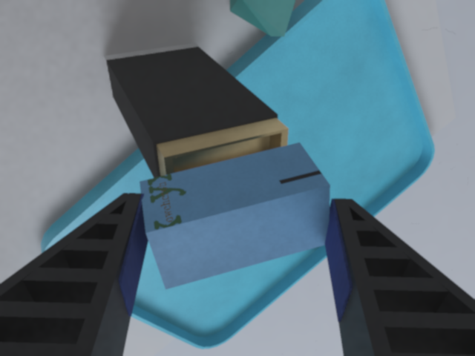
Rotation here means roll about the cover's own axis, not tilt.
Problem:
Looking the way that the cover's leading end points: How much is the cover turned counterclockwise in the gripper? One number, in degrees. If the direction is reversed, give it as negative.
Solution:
+8

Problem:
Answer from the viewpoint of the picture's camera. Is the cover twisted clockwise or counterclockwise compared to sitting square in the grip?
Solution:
counterclockwise

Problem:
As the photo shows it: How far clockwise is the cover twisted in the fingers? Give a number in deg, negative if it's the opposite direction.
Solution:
-8
